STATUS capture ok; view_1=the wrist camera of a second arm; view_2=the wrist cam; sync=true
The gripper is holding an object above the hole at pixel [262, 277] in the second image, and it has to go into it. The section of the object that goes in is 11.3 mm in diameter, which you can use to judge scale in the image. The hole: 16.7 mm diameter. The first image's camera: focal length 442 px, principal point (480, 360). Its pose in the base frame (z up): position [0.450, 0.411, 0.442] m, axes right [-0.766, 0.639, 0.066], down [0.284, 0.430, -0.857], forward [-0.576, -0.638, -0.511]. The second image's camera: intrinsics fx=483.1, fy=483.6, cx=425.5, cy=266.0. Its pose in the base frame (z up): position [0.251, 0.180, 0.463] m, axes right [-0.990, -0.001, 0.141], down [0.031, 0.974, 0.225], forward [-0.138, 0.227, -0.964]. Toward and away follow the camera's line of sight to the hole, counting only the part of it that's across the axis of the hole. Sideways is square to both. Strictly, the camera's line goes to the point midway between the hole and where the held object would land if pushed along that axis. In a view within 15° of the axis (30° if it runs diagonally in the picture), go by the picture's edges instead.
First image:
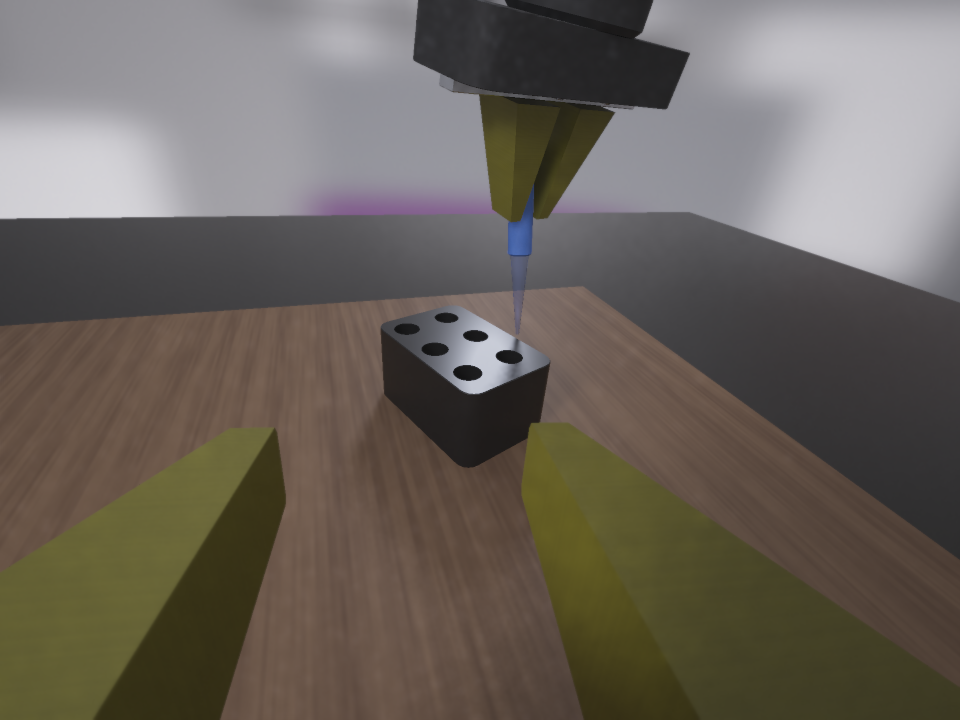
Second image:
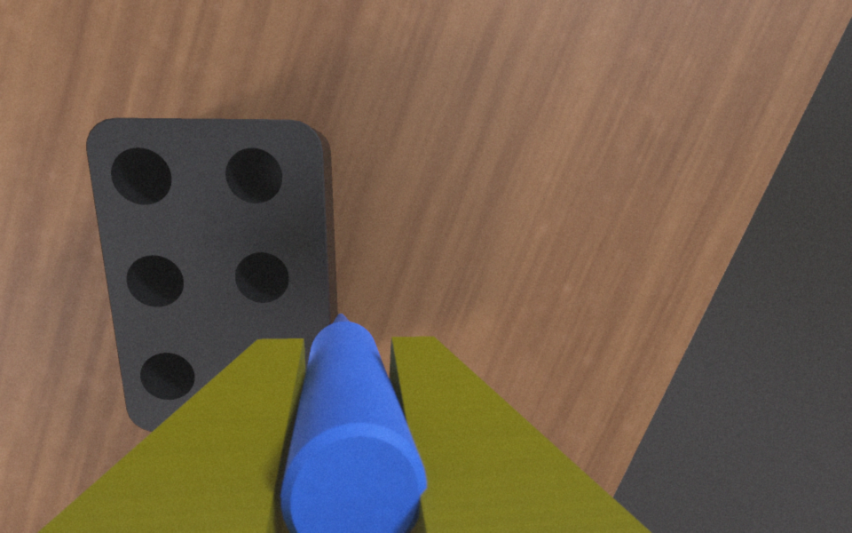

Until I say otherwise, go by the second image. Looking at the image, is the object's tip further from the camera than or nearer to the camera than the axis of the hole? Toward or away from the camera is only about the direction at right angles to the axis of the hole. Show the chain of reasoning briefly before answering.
The second image: tip at (340, 316), hole at (262, 277)
The first image: tip at (517, 333), hole at (475, 335)
Let g be the gap along the axis, d the offset away from the second image's camera, and s the offset to the right in the second image
s ≈ 27.8 mm
In the second image it looks -3.7 mm out along the axis: 0.3 g + 0.91 d - 0.27 s = -3.7
In the first image it looks 3.2 mm out along the axis: 0.89 g - 0.44 d + 0.15 s = 3.2
Solving: g = 0.8 mm, d = 3.9 mm
=> Further

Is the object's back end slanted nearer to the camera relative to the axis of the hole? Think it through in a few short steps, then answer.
Tip at (340, 316)
50 mm back along its center line: (343, 351)
If it were straight, that would be at (334, 386)
The difference has a component of 35.2 px nearer to the camera
At about 4.09 px/mm, that's 35.2 / 4.09 = 8.6 mm
Its back end leans asin(8.6 / 50) = 10° that way, so its tip points further from the camera
=> Yes
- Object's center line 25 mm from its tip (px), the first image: (518, 296)
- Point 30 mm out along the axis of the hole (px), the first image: (478, 292)
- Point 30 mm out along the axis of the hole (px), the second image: (240, 306)
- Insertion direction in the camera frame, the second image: [-0.14, -0.23, 0.96]
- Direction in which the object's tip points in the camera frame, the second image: [-0.19, -0.06, 0.98]
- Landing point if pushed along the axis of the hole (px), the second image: (340, 316)
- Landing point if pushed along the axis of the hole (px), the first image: (517, 334)
